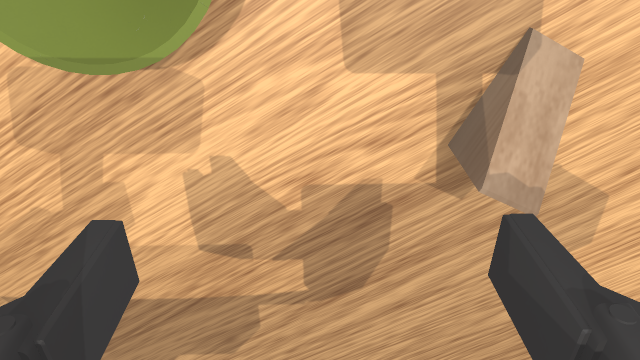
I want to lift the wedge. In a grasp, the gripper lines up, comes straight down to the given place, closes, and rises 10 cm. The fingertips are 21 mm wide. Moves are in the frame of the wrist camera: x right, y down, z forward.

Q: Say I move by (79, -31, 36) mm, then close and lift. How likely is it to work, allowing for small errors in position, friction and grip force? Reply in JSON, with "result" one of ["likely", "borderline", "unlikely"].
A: {"result": "borderline"}

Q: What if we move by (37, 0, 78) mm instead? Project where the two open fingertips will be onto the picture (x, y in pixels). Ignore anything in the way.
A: (287, 222) and (505, 219)

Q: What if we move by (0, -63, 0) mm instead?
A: (132, 22) and (494, 19)

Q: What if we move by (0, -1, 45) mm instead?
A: (184, 228) and (446, 223)

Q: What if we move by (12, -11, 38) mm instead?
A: (212, 203) and (485, 199)

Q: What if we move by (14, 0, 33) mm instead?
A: (211, 235) and (494, 231)

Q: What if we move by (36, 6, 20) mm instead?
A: (271, 261) and (580, 256)

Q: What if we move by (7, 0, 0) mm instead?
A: (157, 251) and (519, 245)
